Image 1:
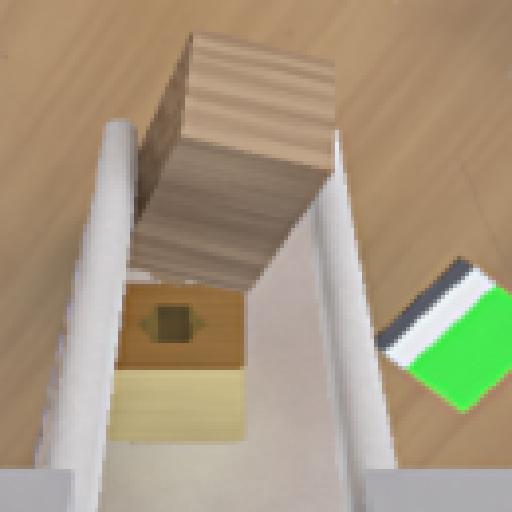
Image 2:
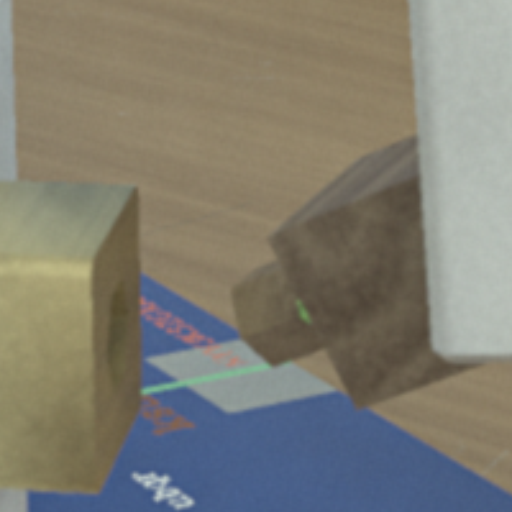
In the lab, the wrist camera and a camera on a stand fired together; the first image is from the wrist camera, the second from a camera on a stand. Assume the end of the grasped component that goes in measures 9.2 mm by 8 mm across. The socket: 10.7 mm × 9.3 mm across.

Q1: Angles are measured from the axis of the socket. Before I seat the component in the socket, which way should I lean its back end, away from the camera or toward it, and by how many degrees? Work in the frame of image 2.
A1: Away from the camera, by 27 degrees.
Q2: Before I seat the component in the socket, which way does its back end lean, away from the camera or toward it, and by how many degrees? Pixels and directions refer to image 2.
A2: Toward the camera, by 27 degrees.
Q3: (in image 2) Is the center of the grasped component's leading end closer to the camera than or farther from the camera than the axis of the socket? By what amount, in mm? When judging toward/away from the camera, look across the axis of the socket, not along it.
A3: Closer, 1 mm
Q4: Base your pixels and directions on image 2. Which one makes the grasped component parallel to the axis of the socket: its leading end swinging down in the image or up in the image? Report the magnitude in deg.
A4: Up, 20°
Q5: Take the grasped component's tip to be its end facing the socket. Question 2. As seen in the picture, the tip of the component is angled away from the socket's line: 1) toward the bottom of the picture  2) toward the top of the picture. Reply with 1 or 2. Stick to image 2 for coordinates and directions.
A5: 1
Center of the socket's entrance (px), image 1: [171, 323]
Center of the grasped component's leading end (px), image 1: [169, 260]
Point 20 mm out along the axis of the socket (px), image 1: [170, 210]
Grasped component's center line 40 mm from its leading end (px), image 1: [251, 115]
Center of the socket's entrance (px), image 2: [117, 336]
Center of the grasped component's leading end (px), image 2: [261, 319]
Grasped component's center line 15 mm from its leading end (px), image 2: [398, 265]
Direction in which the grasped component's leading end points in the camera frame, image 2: [-0.75, 0.31, 0.58]
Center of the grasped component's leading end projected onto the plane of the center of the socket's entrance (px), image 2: [117, 313]
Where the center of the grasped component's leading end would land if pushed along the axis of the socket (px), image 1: [170, 332]
